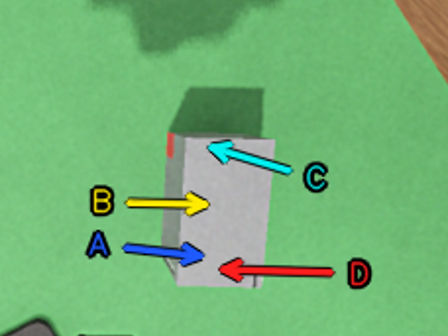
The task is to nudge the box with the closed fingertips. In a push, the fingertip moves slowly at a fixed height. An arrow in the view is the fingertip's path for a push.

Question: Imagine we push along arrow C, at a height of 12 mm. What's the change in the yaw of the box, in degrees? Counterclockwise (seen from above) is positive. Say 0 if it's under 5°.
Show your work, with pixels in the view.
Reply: The push goes from (288, 170) to (212, 147).
In the view, it goes mostly left.
The center of mass is at (210, 204). Projected to the push's height, it's at (203, 198).
The push's line passes above the center of mass.
Pushing left, above the center of mass, turns it counterclockwise.
Answer: 43
